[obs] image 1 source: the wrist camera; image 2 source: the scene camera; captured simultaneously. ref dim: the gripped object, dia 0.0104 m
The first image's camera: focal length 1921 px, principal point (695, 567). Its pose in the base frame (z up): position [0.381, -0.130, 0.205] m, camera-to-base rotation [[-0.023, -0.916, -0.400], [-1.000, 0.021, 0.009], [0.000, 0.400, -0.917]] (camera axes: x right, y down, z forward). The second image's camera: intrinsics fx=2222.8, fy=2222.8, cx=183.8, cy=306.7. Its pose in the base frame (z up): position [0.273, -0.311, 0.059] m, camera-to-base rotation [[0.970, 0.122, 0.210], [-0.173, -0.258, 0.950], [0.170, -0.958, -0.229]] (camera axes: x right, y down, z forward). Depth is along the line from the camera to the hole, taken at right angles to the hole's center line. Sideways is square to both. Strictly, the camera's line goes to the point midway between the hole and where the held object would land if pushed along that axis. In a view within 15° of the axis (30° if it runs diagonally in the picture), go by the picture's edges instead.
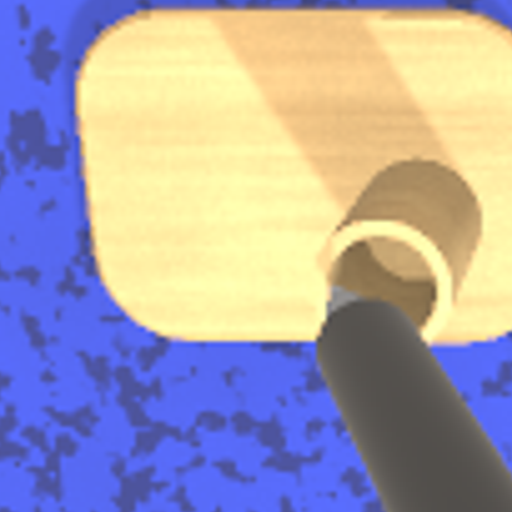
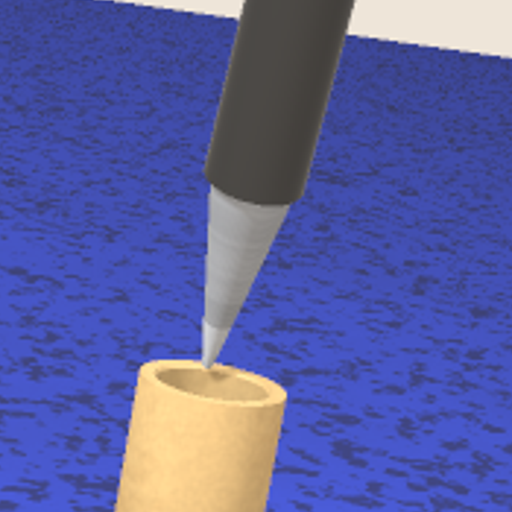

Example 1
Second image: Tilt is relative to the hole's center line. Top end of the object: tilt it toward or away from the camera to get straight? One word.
away
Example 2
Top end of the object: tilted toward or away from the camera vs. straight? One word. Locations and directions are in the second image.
toward
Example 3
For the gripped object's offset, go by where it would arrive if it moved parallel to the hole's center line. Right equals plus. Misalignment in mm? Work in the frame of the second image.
-1.0 mm
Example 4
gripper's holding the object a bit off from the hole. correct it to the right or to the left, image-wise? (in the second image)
to the right
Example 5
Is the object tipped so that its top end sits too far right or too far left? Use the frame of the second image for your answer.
right
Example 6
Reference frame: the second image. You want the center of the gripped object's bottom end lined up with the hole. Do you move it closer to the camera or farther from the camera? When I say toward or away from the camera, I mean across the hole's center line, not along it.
closer
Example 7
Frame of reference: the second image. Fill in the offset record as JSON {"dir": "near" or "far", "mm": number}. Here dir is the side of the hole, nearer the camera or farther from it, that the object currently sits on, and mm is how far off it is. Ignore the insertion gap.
{"dir": "far", "mm": 5.1}
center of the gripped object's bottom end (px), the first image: (334, 289)
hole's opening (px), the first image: (382, 289)
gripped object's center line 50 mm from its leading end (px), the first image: (417, 438)
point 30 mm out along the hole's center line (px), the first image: (335, 373)
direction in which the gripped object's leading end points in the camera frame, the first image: [-0.31, -0.39, 0.87]
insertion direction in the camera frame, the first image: [0.00, -0.40, 0.92]
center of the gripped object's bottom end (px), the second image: (207, 365)
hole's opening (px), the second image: (213, 382)
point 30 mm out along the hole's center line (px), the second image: (264, 100)
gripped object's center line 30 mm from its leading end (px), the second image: (269, 118)
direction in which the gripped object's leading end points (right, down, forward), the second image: [-0.20, 0.83, 0.51]
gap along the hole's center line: 0.3 mm
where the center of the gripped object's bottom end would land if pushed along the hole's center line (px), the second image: (206, 368)
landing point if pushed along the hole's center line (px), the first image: (334, 288)
